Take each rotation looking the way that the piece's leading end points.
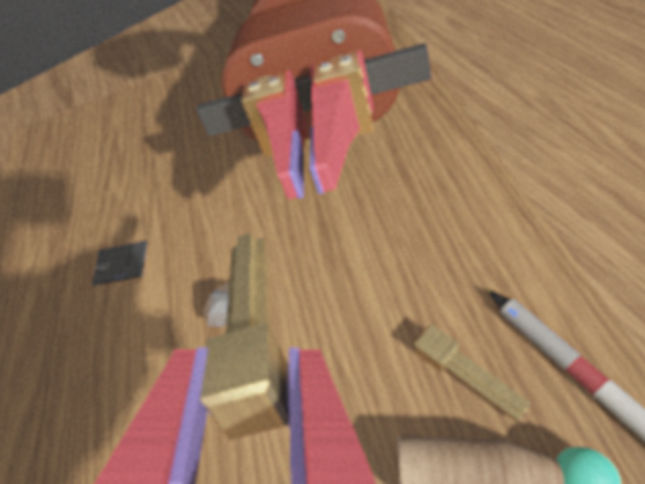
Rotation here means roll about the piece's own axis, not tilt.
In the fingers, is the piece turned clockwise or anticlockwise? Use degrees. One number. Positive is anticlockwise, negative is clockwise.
+19
